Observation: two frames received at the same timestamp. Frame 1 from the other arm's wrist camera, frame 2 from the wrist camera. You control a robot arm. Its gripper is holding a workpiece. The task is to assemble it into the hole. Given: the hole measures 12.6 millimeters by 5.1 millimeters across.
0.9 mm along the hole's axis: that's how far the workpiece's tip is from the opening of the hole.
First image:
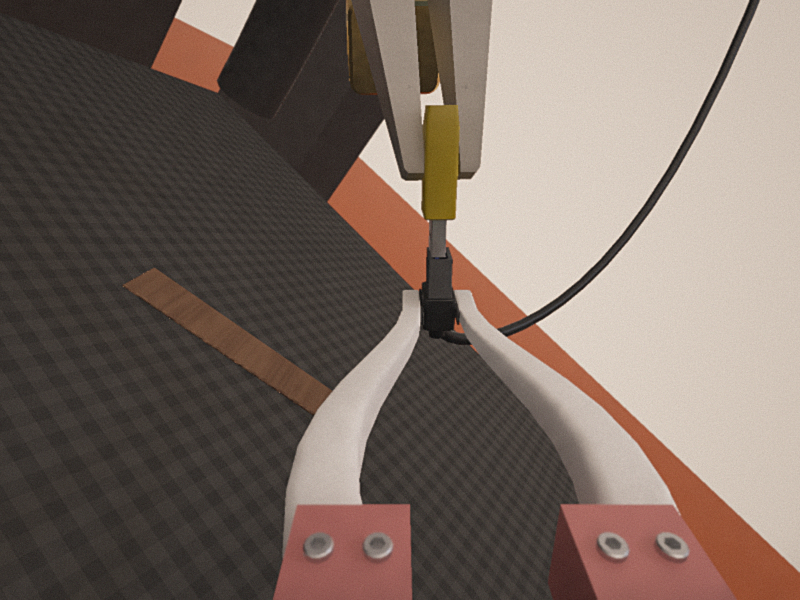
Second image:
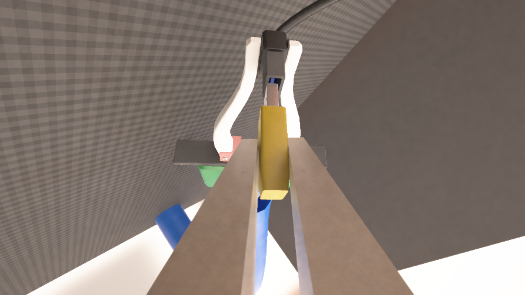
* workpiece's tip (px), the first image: (436, 252)
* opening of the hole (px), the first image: (439, 253)
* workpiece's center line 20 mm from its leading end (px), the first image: (438, 189)
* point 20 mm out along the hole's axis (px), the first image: (441, 191)
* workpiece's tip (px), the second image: (270, 92)
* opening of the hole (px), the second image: (273, 88)
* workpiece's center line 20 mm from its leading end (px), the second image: (271, 133)
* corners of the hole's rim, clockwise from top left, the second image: (269, 77), (281, 78), (276, 97), (265, 96)
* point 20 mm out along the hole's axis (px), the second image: (274, 129)
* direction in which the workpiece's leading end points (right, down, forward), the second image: [-0.01, -0.90, 0.43]
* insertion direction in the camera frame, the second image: [-0.01, -0.90, 0.43]
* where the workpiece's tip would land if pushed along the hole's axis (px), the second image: (270, 90)
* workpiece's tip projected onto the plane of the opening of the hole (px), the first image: (436, 254)
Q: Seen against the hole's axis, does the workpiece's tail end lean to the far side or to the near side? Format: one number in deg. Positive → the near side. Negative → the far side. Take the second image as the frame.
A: 0
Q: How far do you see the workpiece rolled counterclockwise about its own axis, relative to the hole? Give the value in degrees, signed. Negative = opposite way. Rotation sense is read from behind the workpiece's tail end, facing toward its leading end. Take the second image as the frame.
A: +1
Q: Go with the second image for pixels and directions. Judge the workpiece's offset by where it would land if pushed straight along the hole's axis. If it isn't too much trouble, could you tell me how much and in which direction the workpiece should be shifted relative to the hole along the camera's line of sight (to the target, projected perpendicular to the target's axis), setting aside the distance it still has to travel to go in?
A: 1.6 mm toward the camera
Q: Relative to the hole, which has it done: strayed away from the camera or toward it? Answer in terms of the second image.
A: away
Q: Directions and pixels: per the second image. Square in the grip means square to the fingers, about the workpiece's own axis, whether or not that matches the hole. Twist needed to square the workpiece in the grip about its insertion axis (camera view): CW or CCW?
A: CCW
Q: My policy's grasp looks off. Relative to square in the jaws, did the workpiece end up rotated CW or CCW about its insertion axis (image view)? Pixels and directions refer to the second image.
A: CW
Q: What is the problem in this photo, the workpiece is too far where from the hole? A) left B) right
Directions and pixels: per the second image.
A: A
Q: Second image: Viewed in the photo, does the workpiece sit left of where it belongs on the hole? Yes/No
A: Yes
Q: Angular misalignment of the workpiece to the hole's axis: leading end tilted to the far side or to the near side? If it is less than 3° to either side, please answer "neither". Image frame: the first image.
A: neither
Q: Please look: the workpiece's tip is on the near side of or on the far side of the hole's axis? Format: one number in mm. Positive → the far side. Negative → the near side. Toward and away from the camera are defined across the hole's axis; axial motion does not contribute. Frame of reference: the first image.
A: -1.9
